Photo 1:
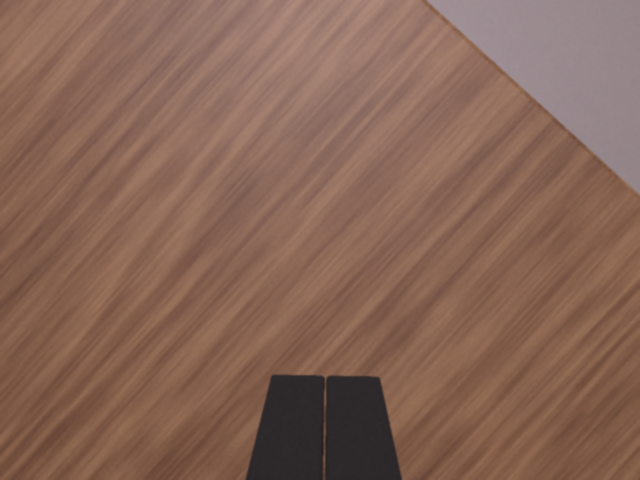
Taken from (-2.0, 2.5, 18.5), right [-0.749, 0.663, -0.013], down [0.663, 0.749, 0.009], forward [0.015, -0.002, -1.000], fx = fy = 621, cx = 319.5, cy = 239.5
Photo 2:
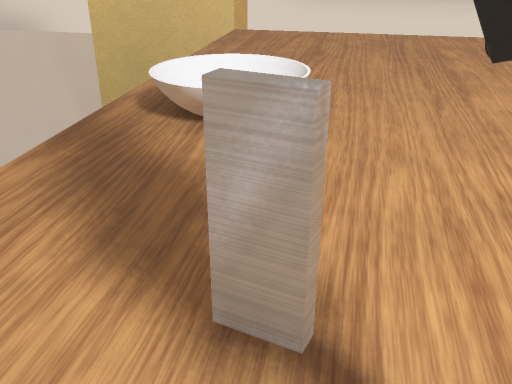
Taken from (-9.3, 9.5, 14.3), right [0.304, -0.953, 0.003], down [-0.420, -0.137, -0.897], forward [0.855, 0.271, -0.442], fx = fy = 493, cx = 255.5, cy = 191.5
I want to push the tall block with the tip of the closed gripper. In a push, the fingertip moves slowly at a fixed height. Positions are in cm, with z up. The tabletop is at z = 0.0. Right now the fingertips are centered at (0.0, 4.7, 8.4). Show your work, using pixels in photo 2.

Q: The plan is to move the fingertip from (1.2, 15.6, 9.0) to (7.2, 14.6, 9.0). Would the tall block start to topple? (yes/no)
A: Center of mass: (263, 218)
Path: (156, 170) to (259, 110)
The push is 9.0 cm up, and the edge of the base is 0.7 cm past the center of mass.
Tipping takes table friction over about 0.1, and most tables have more.
Answer: yes
